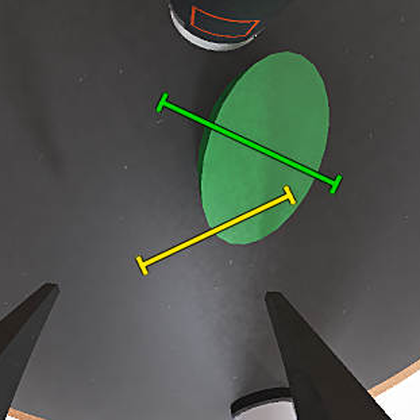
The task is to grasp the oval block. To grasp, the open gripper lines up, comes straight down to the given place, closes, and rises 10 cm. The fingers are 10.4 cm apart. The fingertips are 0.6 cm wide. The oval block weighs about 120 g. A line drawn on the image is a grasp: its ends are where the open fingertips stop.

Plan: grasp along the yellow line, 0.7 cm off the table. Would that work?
No
